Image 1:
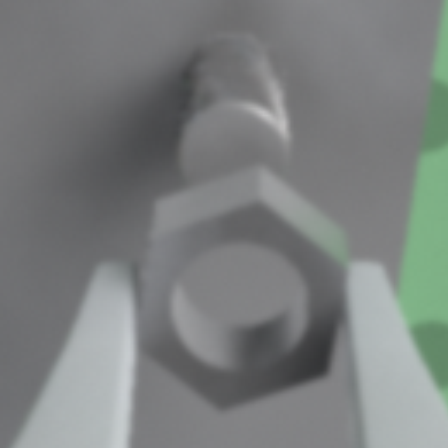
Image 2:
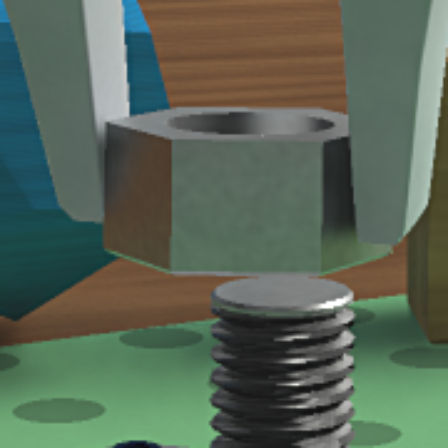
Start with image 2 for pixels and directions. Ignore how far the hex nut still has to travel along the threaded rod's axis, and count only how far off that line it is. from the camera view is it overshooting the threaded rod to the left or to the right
to the left

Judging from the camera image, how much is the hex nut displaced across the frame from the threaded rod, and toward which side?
2.3 mm toward the left

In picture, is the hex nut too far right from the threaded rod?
No

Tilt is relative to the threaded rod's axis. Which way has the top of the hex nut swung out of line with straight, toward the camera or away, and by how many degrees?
Away from the camera, 3°

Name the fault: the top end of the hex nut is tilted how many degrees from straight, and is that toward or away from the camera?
3 degrees away from the camera

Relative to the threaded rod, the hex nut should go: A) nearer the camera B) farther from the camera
B

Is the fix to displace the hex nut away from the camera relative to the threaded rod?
Yes

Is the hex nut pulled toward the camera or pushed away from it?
pulled
